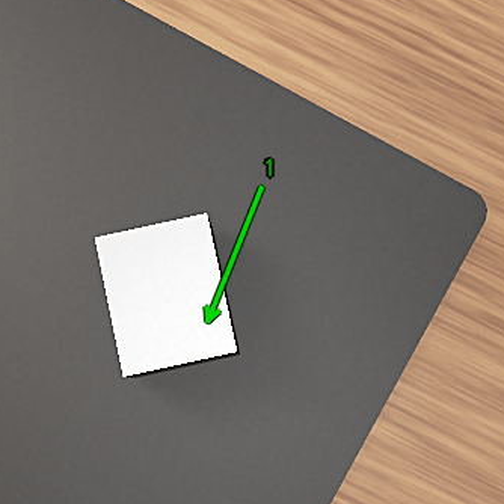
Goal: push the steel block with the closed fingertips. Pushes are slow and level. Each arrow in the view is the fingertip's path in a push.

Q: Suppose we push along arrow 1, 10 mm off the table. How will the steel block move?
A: It slides, and turns clockwise by about 20° (seen from above).
